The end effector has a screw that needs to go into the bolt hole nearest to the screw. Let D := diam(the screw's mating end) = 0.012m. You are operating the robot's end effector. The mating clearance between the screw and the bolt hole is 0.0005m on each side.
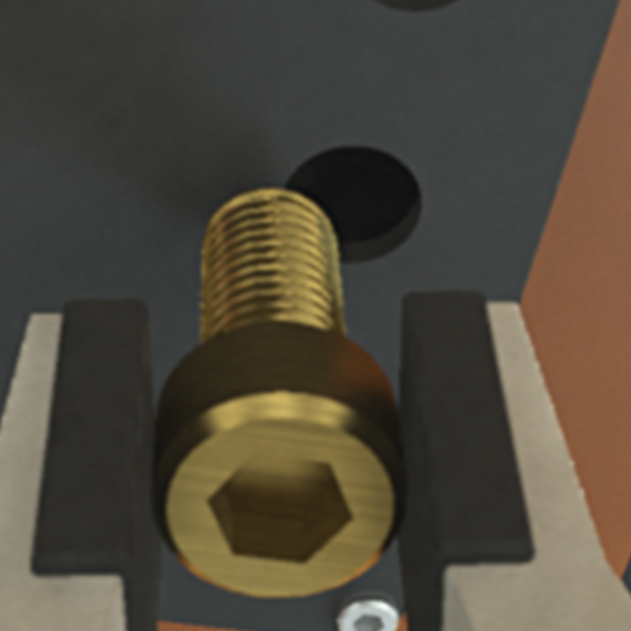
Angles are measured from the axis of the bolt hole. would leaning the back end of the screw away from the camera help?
yes
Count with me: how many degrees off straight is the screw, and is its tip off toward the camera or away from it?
4.6 degrees, away from the camera.
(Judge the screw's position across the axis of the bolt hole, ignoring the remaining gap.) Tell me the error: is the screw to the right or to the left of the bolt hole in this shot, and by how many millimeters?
To the left, 7.6 millimeters
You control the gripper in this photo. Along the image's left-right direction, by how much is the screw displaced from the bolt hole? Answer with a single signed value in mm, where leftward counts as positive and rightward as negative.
+7.6 mm
